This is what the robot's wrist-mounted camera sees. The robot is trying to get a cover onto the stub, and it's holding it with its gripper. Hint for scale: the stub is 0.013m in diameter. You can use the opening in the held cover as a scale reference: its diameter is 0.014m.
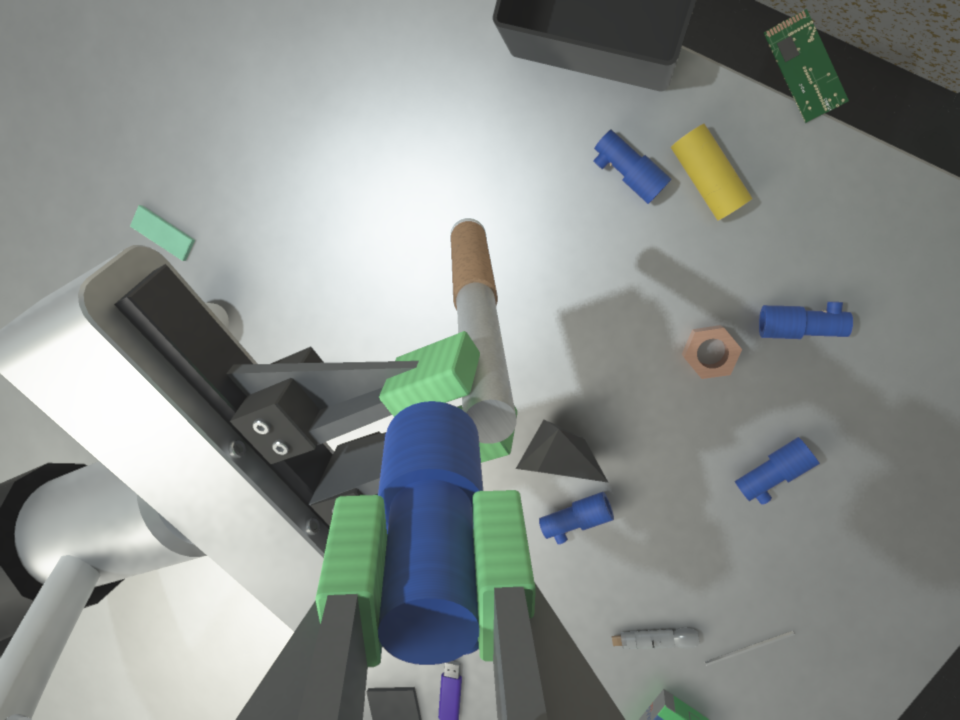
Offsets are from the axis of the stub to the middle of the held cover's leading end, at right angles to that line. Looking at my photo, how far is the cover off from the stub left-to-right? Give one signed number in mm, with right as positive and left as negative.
-14 mm
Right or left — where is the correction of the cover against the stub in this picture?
Right
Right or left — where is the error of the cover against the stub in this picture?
Left
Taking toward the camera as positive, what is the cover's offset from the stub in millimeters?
1 mm
